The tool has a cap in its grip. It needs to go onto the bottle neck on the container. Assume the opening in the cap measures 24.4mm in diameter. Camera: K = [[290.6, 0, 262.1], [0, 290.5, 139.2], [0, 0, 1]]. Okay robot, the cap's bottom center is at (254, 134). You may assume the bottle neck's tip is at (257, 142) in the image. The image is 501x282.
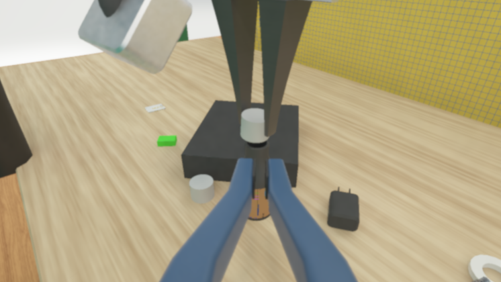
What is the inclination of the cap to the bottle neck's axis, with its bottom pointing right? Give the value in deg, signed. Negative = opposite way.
-4

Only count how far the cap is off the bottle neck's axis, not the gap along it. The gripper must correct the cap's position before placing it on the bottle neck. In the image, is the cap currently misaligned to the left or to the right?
To the left

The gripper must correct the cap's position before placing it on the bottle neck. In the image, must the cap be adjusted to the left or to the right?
To the right

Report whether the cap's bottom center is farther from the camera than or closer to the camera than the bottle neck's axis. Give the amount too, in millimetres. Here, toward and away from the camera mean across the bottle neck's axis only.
closer, 2.6 mm

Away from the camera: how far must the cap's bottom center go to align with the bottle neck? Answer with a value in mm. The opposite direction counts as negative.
2.6

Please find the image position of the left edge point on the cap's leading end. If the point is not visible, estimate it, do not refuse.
(240, 134)

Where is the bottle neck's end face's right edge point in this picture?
(268, 142)

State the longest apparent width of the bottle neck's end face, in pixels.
23 px

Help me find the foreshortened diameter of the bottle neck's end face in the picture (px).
12 px

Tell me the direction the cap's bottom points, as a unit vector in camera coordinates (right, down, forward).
[-0.08, 0.83, 0.55]

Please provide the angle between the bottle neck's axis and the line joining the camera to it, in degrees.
59 degrees

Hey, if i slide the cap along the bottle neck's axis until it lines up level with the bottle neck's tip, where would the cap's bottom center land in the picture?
(254, 143)
